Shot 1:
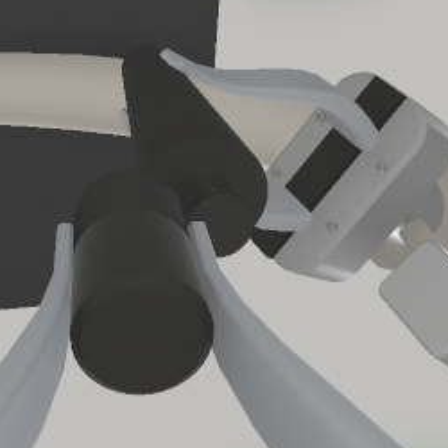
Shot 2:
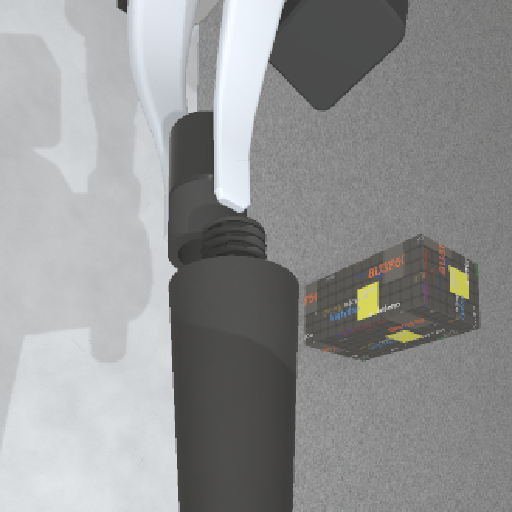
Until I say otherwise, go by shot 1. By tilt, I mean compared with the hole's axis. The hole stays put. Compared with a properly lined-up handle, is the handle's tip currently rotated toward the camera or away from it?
The tip is rotated 3° away from the camera.
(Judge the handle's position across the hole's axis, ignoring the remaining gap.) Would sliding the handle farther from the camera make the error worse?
Yes
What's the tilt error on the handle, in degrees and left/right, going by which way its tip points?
2° right
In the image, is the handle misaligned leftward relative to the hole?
No
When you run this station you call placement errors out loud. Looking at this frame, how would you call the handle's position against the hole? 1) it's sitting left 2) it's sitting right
2
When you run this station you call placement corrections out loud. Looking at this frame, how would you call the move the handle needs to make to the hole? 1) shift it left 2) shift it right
1
